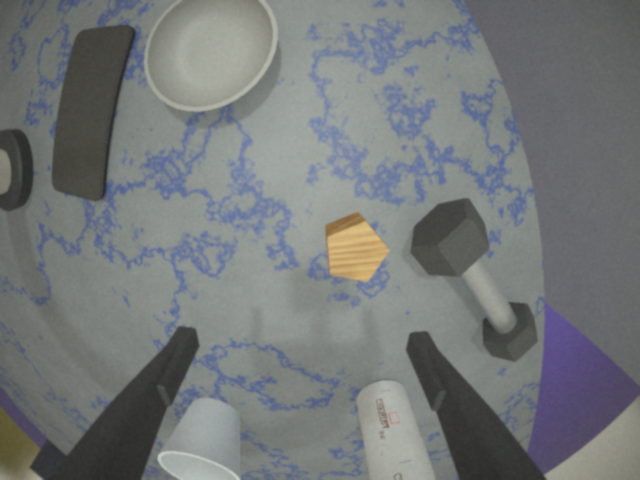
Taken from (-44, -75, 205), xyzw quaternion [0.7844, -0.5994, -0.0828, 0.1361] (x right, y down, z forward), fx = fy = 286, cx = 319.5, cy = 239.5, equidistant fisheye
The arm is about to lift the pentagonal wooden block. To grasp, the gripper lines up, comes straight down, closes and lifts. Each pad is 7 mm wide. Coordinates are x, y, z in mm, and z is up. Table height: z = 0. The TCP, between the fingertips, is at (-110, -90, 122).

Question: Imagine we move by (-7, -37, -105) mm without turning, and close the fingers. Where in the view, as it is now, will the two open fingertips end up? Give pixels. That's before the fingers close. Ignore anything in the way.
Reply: (297, 267) and (404, 268)

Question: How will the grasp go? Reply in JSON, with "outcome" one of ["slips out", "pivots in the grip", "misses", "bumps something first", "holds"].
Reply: {"outcome": "holds"}

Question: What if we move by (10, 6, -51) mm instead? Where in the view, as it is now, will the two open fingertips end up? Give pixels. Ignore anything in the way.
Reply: (221, 260) and (374, 264)

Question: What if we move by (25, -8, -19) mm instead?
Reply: (237, 266) and (432, 269)
